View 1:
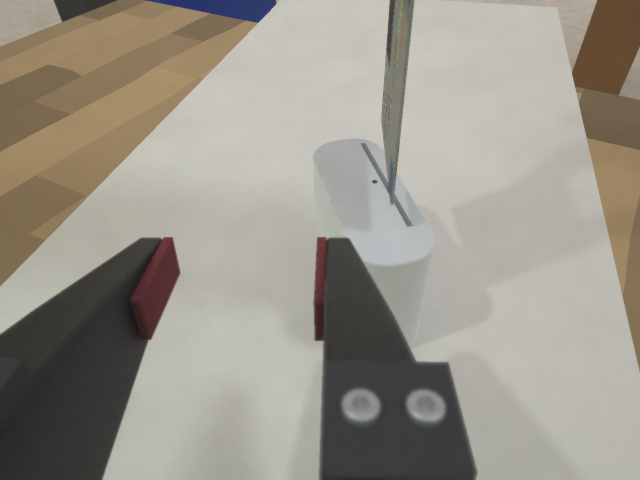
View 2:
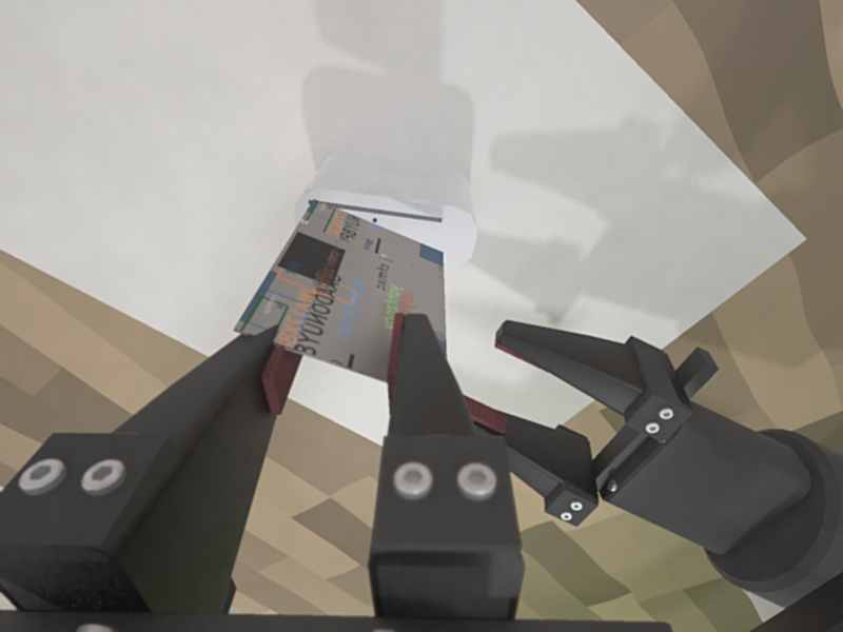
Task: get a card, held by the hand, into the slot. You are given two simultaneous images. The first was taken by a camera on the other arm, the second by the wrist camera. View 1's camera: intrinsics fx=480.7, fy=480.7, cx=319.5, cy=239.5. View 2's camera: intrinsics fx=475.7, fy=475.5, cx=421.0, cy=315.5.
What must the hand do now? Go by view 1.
Turn the card 16° counterclockwise, as seen from its tail end. Move the card 3.3 mm farther from the camera. Then push it straight in.
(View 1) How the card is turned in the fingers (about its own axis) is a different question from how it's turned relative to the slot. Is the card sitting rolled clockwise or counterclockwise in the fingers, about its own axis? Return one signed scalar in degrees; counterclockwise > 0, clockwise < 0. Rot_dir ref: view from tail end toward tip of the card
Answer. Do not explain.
-24
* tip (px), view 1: (386, 158)
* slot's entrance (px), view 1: (384, 180)
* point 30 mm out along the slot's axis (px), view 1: (389, 110)
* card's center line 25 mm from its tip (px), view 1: (391, 94)
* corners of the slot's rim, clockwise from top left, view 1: (360, 144), (365, 143), (412, 225), (407, 226)
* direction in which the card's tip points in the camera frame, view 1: [0.03, 0.72, 0.69]
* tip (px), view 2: (380, 226)
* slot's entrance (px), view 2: (375, 211)
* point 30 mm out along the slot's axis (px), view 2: (366, 242)
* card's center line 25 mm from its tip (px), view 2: (373, 255)
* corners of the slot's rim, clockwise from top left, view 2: (308, 199), (441, 218), (441, 222), (308, 204)
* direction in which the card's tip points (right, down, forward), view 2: [0.02, -0.55, 0.83]
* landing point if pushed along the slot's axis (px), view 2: (383, 214)
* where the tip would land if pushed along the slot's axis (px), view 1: (384, 185)
